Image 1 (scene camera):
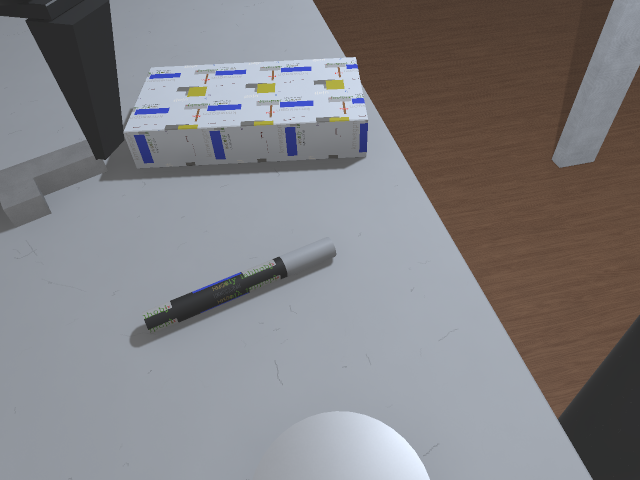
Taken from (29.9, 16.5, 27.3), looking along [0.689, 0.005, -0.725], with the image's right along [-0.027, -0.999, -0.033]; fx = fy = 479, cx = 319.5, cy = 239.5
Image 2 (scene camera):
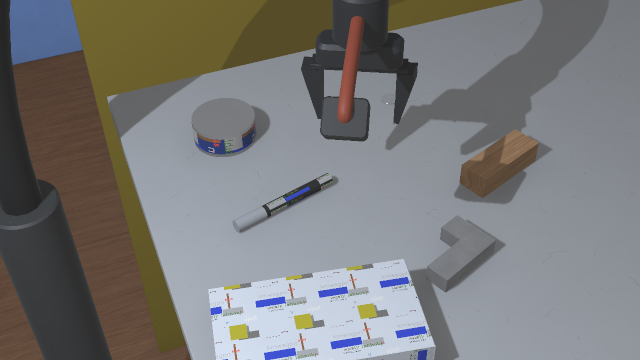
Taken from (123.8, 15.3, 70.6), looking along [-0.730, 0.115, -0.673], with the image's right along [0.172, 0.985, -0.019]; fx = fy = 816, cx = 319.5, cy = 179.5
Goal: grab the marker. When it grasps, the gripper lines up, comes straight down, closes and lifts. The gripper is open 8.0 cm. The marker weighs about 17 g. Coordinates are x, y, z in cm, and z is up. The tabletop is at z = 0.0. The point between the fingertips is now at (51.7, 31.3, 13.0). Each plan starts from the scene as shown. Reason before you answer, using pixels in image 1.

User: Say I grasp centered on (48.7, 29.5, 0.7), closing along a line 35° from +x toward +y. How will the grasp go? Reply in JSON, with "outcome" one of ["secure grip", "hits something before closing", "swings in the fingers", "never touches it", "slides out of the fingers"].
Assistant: Open fingertips: (111, 280) and (155, 359)
Their height above the table: 0.7 cm
Way in: clear.
The fingers overlap it by 0.9 cm from their tips.
They meet a corner or a slope.
That's too steep for friction to hold.
Answer: {"outcome": "slides out of the fingers"}

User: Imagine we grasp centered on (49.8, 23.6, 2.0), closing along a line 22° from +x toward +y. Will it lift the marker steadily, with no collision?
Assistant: Open fingertips: (203, 248) and (235, 335)
Their height above the table: 2.0 cm
Way in: clear.
Between the pads: nothing. They close 0.4 cm short of it.
Answer: No.

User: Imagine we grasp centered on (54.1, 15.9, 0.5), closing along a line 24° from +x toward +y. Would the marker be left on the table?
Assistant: Open fingertips: (308, 219) and (355, 289)
Their height above the table: 0.5 cm
Way in: clear.
The fingers overlap it by 1.1 cm from their tips.
Width at the pads: 1.5 cm
Once gripped, the pads press on it head-on.
Weight: about 17 g
Center of mass: (244, 282), 6.6 cm horizontally from the middle of where it's gripped
The pads can hold that.
Answer: No

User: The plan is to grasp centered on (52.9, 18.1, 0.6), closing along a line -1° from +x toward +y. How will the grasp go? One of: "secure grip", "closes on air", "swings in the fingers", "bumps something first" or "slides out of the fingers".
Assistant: Open fingertips: (301, 226) and (299, 309)
Their height above the table: 0.6 cm
Way in: clear.
The fingers overlap it by 1.0 cm from their tips.
Width at the pads: 2.5 cm
Once gripped, the pads press on it head-on.
Weight: about 17 g
Center of mass: (244, 282), 4.4 cm horizontally from the middle of where it's gripped
The pads can hold that.
Answer: secure grip
